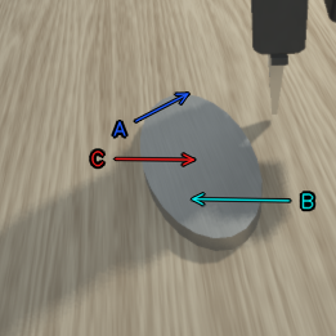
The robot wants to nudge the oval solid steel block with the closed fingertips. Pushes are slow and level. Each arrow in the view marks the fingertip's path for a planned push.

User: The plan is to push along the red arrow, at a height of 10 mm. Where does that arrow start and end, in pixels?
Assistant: From [115, 158] to [193, 159]

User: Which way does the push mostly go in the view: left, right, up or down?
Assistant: right

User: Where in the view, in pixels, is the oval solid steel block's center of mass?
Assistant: [198, 161]

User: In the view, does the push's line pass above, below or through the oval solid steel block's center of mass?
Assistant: Through it

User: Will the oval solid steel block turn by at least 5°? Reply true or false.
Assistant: false
